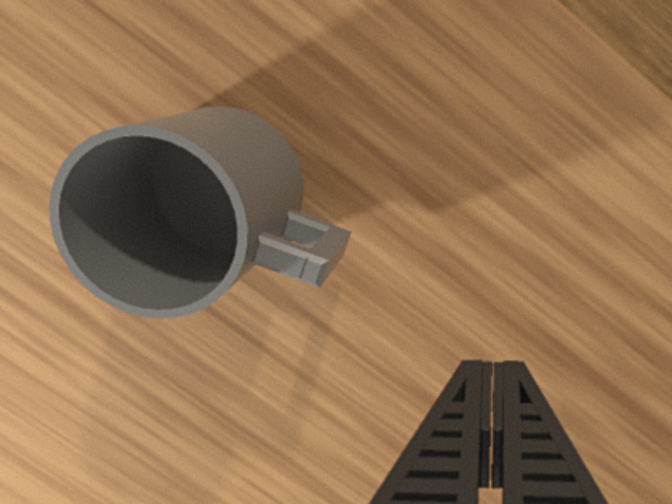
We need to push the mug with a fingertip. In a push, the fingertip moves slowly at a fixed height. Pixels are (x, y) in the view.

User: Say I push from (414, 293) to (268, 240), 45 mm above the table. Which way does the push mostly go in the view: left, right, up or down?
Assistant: left

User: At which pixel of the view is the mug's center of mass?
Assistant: (212, 204)

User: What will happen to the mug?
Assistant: It slides along with almost no turn.
